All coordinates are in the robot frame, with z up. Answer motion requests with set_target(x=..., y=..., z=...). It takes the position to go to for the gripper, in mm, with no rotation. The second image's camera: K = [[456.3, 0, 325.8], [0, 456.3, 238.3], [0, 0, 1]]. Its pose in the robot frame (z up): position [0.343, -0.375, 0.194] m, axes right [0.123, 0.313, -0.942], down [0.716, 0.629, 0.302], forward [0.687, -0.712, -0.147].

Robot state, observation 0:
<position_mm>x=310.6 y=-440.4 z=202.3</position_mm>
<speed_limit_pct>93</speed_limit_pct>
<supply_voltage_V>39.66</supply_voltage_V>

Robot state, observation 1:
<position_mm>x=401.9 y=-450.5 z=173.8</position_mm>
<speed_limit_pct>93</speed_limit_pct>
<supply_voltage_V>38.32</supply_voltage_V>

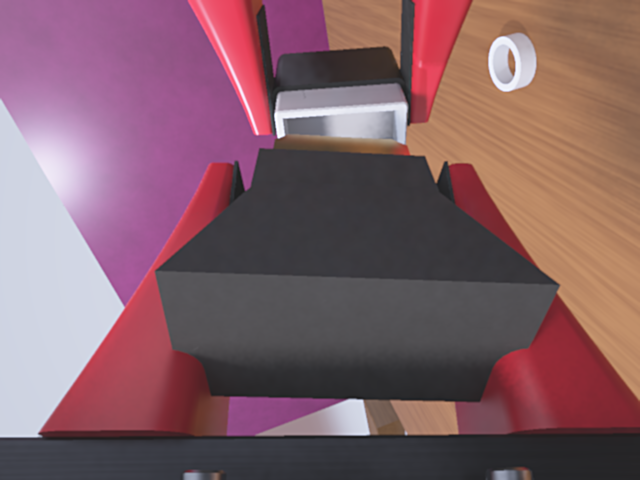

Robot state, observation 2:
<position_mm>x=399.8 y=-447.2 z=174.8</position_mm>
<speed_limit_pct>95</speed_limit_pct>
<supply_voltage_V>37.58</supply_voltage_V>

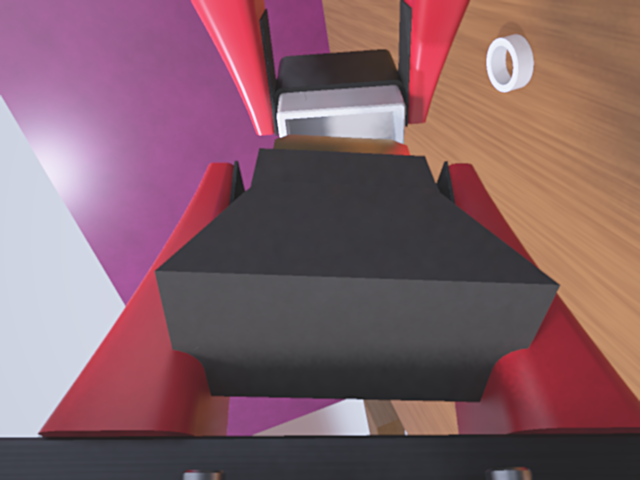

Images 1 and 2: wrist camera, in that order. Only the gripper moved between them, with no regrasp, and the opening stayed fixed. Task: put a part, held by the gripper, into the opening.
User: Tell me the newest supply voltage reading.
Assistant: 37.58 V
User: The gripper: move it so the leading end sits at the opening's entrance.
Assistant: set_target(x=404.5, y=-461.7, z=169.1)
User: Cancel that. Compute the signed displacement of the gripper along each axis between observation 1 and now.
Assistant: x=-2.1 y=3.3 z=1.0
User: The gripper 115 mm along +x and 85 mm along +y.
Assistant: set_target(x=514.8, y=-362.2, z=174.8)
